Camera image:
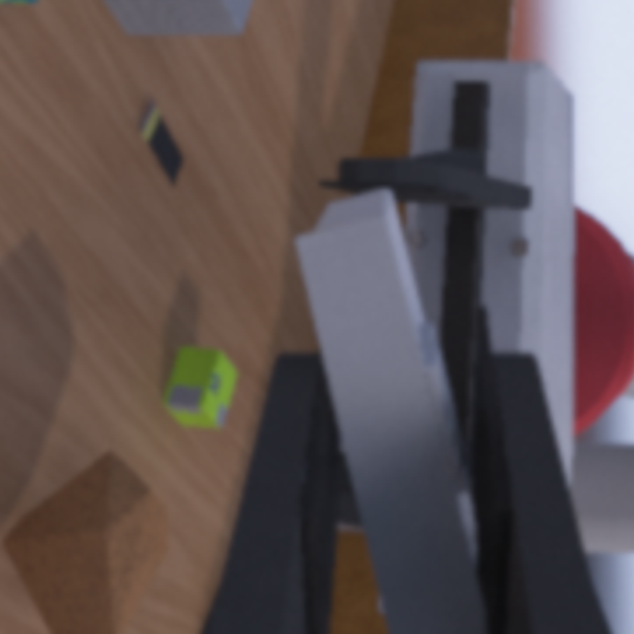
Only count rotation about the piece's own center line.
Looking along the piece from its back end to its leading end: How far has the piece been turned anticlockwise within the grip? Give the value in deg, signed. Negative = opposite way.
15
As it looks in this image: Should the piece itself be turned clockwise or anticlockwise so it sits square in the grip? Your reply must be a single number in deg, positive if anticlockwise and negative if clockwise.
-15
